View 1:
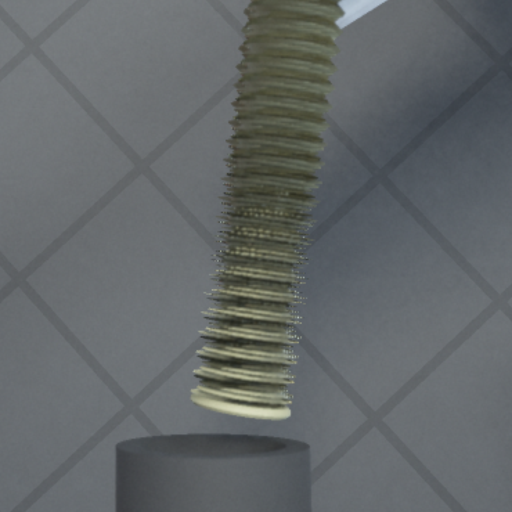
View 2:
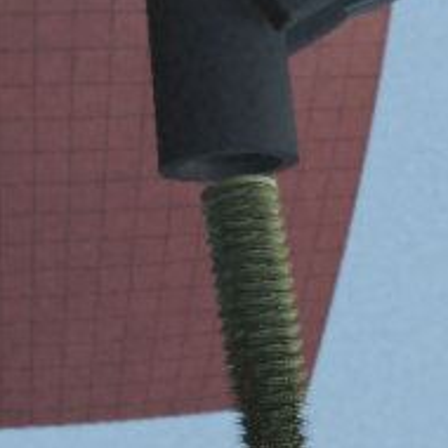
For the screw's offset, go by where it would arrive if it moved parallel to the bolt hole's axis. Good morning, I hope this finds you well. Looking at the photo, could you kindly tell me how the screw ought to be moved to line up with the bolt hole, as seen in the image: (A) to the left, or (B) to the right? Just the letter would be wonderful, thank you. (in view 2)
A
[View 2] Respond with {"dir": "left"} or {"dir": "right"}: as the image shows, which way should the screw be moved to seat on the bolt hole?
{"dir": "left"}
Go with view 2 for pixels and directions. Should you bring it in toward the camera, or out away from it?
Out away from it
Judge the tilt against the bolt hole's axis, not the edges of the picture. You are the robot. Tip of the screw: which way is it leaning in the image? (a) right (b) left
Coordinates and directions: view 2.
b
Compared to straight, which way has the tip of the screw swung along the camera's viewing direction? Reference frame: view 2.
Away from the camera
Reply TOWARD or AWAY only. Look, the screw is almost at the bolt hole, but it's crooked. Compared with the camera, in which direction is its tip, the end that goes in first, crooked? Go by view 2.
AWAY
